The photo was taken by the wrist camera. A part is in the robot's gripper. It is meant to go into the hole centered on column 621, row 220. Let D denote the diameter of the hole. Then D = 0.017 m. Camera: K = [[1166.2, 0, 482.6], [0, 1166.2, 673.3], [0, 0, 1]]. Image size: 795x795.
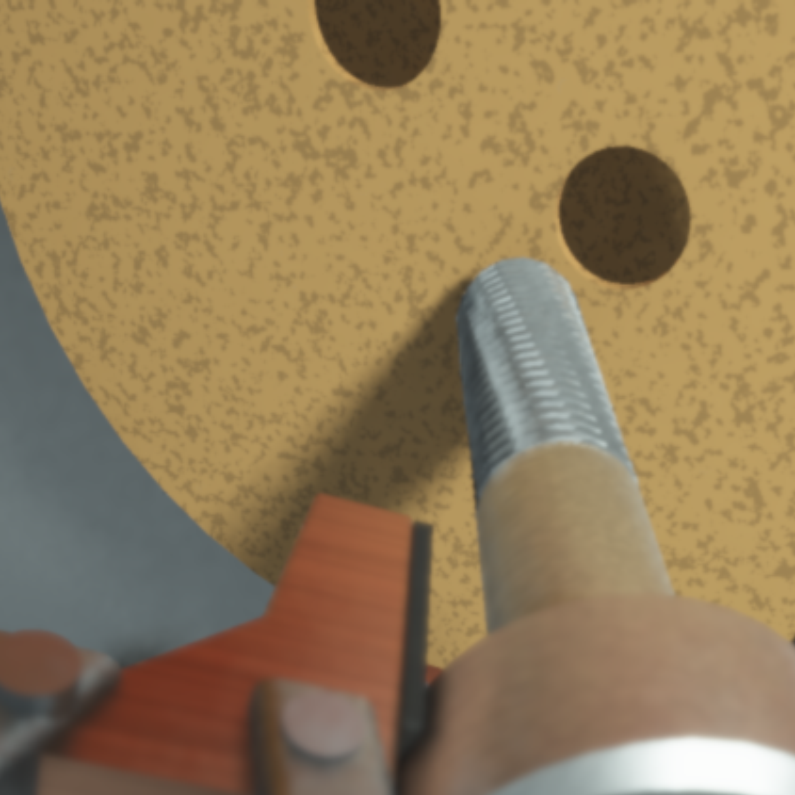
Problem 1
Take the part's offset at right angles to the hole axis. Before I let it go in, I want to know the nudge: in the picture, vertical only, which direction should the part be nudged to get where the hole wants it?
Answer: Up
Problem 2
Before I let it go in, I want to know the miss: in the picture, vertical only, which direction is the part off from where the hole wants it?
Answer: Down
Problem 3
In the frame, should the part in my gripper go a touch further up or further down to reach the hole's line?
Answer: up
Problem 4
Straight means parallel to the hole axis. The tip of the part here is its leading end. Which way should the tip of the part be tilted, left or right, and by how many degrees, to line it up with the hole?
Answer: Right, 21 degrees
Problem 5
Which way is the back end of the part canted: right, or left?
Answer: It's canted right.
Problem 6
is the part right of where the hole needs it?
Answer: no
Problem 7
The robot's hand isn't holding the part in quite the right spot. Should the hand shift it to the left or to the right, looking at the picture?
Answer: It should shift it to the right.
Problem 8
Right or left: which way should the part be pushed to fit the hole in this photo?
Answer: It should be pushed to the right.
